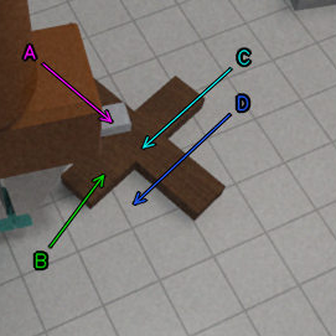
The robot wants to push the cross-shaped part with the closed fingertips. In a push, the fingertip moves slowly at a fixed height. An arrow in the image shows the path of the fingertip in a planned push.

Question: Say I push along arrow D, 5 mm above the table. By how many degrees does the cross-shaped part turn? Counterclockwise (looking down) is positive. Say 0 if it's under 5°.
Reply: -45
